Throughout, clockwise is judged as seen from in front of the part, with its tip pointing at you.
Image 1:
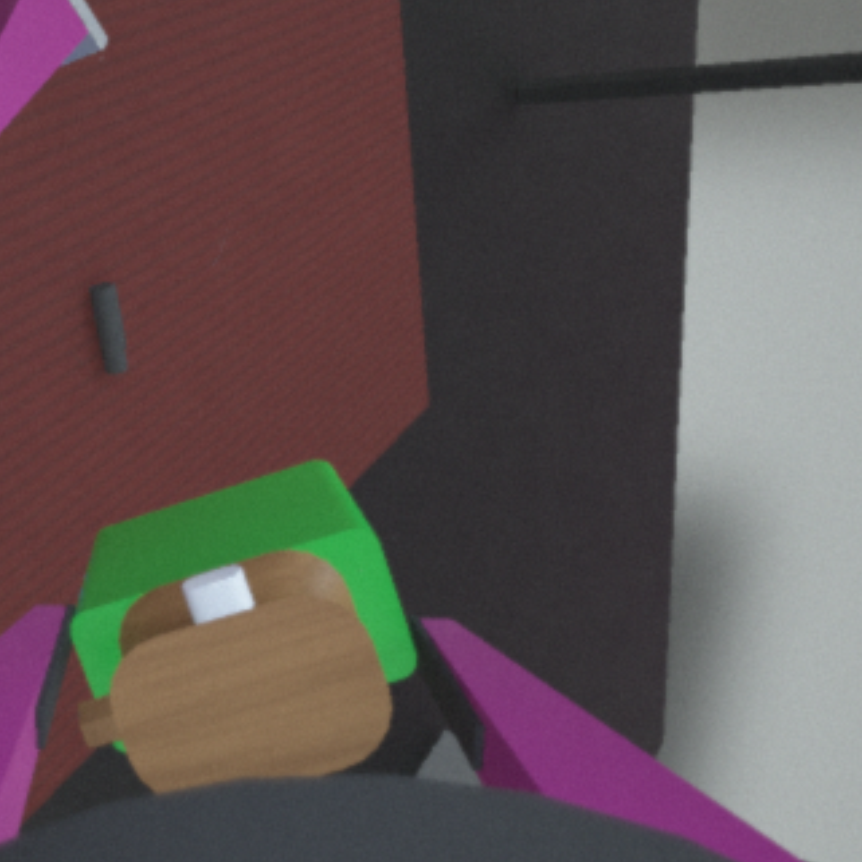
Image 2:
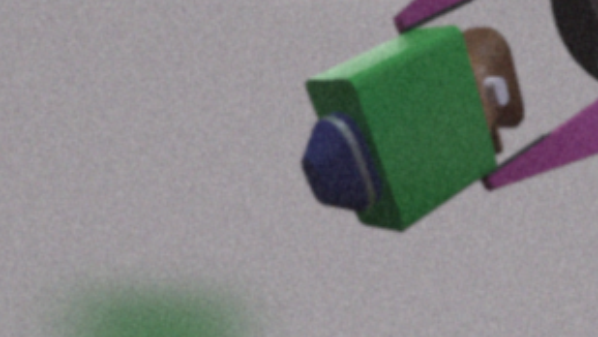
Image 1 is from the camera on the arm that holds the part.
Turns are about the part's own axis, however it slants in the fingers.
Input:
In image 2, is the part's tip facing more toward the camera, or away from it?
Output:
Toward
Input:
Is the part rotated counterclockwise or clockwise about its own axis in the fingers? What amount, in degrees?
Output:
Clockwise, 20°
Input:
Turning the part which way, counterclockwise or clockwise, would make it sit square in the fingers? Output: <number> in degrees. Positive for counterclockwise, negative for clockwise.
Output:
20
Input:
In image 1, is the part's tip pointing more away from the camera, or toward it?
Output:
Away
